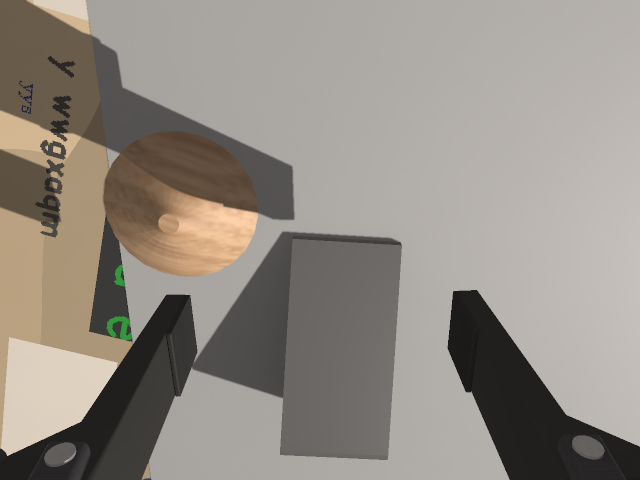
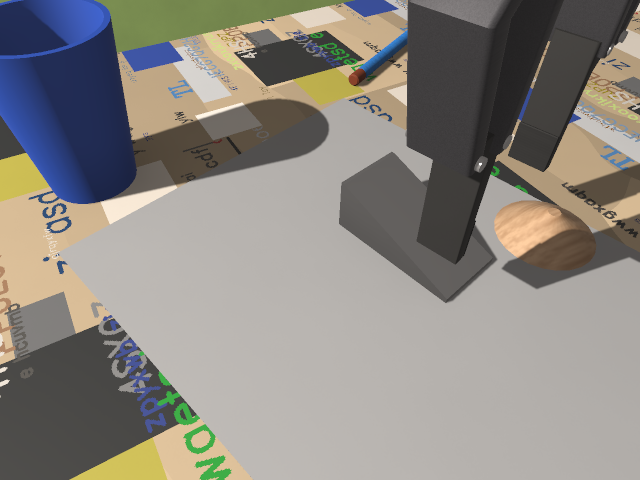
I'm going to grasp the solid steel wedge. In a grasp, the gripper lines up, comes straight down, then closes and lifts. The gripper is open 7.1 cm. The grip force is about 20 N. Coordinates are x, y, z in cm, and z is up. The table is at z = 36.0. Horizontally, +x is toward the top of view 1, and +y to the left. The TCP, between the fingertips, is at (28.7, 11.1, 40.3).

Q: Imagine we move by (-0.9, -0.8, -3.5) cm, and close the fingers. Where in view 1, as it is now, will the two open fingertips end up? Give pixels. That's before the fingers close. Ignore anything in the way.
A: (242, 291) and (445, 288)

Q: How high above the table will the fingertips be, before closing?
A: 0.7 cm

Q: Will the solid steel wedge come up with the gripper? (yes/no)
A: yes
